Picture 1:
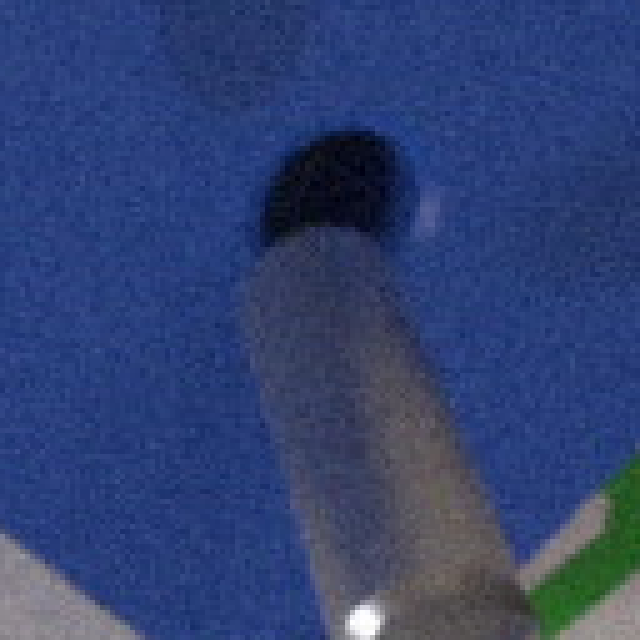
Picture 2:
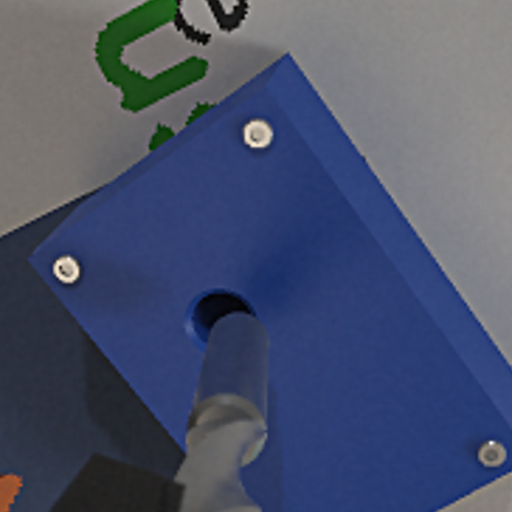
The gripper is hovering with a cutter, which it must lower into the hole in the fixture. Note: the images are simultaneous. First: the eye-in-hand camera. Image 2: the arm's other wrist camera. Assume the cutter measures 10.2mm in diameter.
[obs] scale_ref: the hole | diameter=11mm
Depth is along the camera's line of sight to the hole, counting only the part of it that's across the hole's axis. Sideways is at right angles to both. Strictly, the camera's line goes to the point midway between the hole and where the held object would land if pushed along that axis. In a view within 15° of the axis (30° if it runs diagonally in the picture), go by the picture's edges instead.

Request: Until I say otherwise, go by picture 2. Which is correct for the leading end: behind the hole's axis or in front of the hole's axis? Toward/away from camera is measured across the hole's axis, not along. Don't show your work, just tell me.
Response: in front

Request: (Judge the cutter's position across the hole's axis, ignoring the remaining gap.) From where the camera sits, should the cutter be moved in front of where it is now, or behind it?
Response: behind

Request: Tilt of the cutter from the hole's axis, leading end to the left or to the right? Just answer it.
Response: left

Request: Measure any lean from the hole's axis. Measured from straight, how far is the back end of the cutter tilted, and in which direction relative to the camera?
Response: 11°, toward the camera

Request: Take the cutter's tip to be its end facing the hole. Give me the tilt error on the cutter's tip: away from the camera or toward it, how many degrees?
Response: Away from the camera, 11°
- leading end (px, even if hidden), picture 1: (313, 293)
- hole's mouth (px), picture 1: (344, 213)
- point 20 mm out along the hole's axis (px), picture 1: (424, 275)
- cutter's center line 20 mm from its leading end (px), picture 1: (360, 429)
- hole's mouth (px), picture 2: (221, 323)
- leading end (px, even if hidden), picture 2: (239, 340)
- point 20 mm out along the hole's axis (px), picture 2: (199, 372)
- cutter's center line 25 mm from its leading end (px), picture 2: (232, 384)
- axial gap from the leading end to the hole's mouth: 10.7 mm
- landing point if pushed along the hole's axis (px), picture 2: (248, 316)
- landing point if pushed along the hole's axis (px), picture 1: (276, 259)
